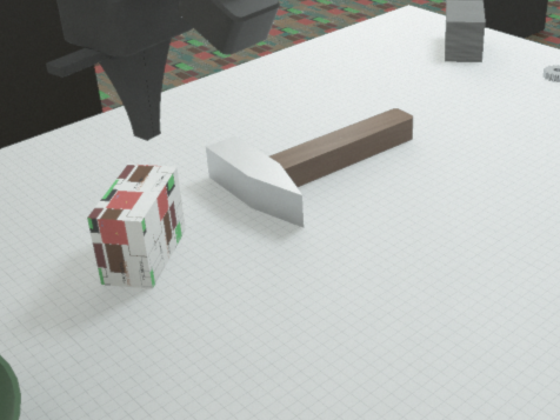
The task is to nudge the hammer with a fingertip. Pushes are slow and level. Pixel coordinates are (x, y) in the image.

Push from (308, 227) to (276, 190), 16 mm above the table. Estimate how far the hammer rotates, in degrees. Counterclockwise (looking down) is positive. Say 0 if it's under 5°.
19
